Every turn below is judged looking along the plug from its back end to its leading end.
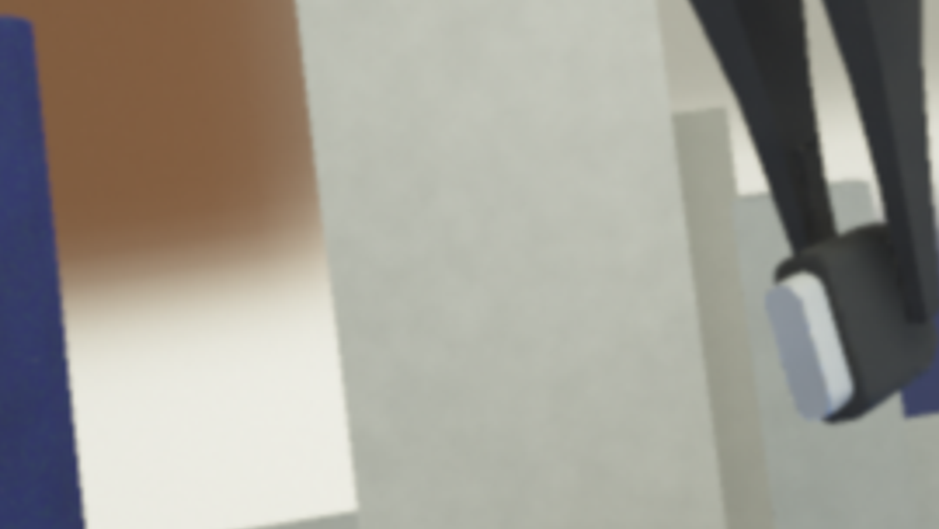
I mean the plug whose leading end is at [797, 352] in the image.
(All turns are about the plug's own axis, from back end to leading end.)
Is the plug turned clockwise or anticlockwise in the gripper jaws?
clockwise
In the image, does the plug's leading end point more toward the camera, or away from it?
toward
